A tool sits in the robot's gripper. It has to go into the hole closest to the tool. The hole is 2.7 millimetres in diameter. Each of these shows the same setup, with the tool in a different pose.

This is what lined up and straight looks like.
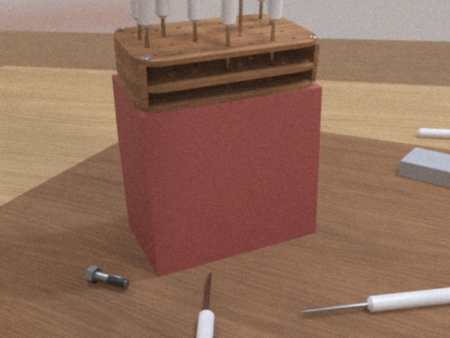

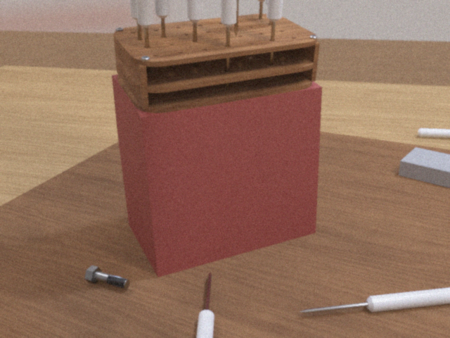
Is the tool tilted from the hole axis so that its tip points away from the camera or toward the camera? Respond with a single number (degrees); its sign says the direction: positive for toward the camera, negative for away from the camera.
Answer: 0
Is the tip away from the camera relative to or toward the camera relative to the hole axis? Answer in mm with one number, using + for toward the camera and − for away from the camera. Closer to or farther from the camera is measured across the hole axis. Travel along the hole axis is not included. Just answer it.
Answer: 2.2
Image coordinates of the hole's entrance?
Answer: [239, 35]
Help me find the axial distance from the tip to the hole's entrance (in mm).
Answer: 0.2 mm

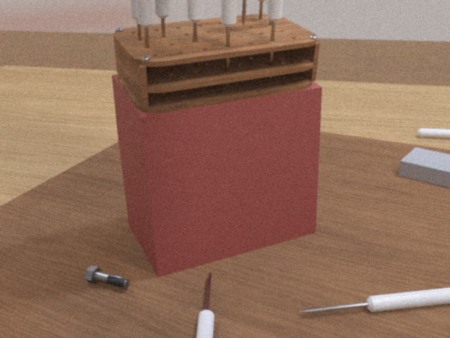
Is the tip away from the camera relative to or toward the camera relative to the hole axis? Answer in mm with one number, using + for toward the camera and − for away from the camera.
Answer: 2.8
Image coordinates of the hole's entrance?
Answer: [239, 35]
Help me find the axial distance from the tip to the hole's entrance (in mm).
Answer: 6.9 mm
